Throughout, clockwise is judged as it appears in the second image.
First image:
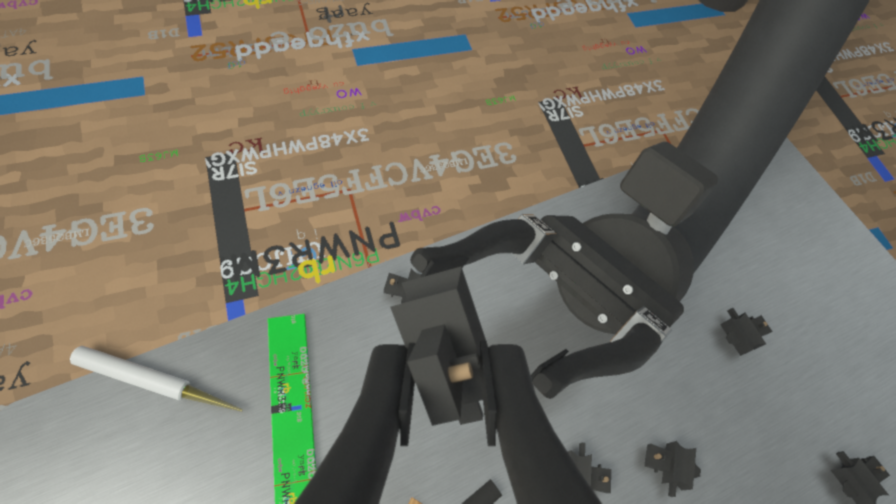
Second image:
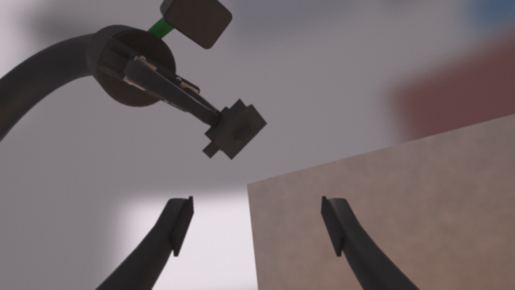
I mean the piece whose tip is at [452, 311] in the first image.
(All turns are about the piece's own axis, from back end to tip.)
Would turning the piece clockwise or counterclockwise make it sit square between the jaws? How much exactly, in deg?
counterclockwise, 18°

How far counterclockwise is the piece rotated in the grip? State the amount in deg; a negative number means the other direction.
-18
